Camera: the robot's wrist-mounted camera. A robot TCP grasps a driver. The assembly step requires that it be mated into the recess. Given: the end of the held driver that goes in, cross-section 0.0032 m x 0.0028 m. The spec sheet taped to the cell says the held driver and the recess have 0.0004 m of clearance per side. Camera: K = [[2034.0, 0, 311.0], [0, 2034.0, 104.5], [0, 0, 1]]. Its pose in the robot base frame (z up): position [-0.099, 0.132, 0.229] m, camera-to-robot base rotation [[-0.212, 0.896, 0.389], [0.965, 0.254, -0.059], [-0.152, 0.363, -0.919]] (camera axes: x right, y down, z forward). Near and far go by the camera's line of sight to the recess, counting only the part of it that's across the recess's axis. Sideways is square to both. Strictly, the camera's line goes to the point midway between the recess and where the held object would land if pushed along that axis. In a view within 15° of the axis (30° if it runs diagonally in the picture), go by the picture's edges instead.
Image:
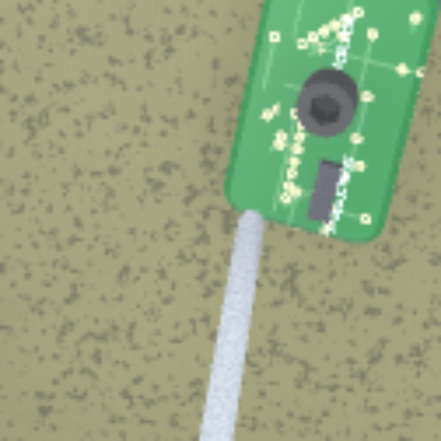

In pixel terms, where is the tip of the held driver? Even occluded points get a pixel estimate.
(251, 220)
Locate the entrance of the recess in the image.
(324, 110)
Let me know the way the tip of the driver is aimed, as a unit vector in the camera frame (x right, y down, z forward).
[0.04, -0.35, 0.94]
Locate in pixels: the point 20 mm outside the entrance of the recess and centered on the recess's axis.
(297, 177)
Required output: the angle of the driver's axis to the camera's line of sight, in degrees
24 degrees
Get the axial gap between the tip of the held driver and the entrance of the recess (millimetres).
0.3 mm
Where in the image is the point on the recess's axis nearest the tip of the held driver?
(324, 111)
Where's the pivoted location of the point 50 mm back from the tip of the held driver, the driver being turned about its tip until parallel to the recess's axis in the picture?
(159, 433)
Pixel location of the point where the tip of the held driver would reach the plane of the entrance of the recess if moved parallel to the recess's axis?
(252, 219)
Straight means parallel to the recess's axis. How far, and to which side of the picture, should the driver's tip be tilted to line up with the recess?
6° to the right
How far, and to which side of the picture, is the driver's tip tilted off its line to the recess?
6° to the left
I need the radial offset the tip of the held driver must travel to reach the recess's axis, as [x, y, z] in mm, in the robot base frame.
[-16.3, 5.4, 0.0]
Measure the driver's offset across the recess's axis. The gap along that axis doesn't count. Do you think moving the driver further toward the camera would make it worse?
No
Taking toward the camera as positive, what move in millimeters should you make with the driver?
16.9 mm
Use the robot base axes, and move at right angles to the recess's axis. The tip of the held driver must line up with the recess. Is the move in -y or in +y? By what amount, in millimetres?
+y, 5.4 mm
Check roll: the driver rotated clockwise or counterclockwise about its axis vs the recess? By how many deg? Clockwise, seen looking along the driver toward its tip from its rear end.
Unclear from this view: somewhere between 35 degrees clockwise and 2 degrees clockwise. A closer look or another angle would help.
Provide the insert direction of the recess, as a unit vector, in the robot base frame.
[0.00, 0.00, -1.00]
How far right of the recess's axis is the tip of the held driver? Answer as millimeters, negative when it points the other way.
-3.0
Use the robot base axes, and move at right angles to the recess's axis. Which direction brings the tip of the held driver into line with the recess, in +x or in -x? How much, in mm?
-x, 16.3 mm
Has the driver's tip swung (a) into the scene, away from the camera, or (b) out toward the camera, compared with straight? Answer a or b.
a
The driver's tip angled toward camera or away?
away
